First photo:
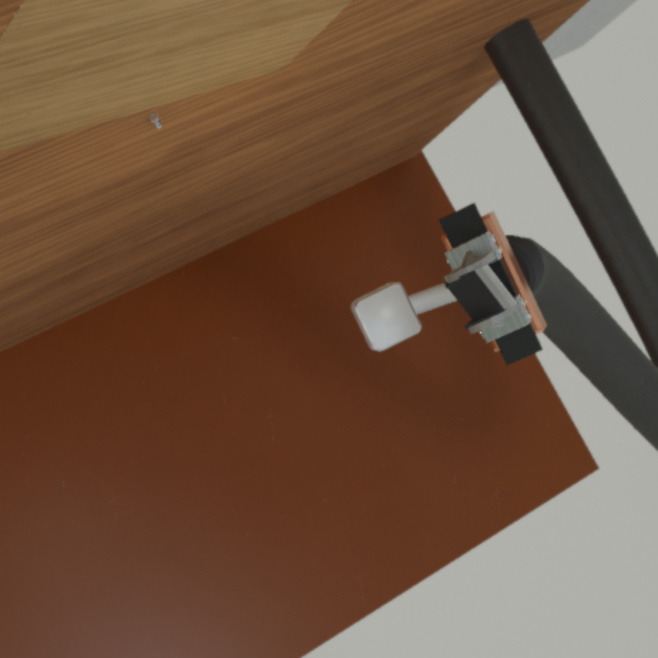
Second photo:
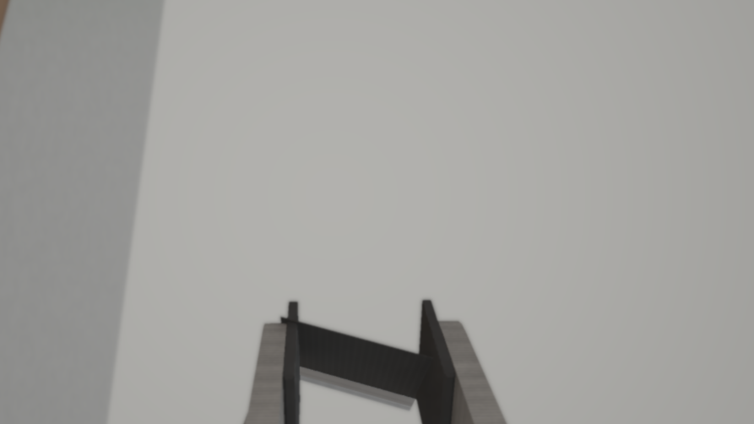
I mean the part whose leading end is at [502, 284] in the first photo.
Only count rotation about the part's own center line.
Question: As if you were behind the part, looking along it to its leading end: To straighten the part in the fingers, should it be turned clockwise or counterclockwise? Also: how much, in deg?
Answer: 16.6° counterclockwise
